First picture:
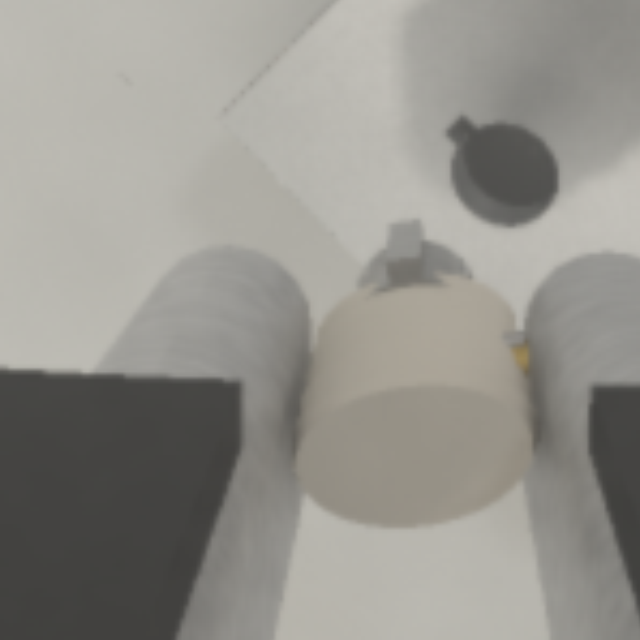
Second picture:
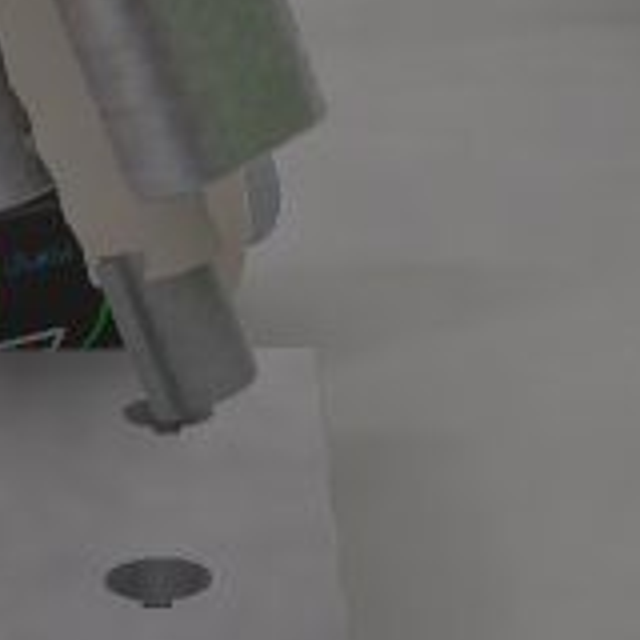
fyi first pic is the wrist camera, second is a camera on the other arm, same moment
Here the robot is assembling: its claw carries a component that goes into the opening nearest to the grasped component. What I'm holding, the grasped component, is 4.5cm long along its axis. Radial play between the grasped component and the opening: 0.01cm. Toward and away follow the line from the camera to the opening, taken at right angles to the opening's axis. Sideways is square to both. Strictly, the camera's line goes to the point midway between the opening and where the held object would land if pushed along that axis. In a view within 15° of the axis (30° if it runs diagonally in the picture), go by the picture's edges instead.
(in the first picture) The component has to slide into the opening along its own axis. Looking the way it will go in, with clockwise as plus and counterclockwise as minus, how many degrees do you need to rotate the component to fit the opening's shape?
-37°

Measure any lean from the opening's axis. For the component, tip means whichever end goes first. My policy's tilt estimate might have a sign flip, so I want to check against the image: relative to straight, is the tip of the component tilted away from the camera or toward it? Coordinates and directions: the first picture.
The tip is tilted away from the camera.

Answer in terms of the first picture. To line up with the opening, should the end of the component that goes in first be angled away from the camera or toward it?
toward

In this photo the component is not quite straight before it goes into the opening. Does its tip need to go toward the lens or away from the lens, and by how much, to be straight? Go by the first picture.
Toward the lens, 19°

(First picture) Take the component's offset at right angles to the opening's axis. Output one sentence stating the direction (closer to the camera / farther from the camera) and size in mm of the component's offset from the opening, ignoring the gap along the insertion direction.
The component is 5.3 mm farther from the camera.

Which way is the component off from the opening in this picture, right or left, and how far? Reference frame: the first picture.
Left, 0.9 mm

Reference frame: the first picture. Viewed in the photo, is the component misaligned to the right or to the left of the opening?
Left

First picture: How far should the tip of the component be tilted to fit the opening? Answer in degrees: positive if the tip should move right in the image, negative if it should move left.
+7°
